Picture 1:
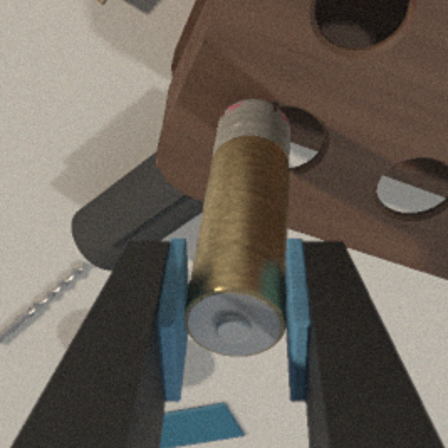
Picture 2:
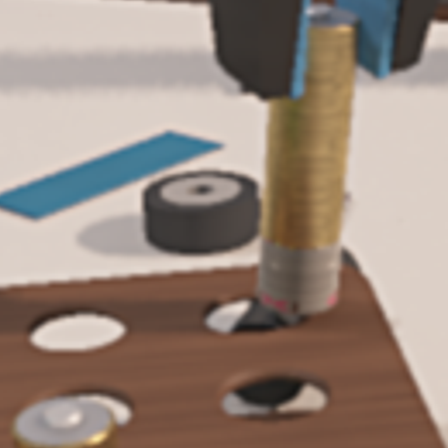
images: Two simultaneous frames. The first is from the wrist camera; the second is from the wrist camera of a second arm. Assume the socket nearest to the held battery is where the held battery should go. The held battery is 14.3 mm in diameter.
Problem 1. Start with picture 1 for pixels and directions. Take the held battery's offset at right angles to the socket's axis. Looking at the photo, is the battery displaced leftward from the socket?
Yes
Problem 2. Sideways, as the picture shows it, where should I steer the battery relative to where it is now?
Further right
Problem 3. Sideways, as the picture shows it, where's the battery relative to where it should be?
Too far left
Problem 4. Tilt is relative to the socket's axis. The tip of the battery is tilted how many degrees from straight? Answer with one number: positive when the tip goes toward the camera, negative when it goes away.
-4°
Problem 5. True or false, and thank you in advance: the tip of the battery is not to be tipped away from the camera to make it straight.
True
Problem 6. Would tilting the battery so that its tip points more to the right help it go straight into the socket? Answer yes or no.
no
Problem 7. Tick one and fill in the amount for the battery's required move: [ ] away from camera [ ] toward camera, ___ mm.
Away from camera, 6.0 mm
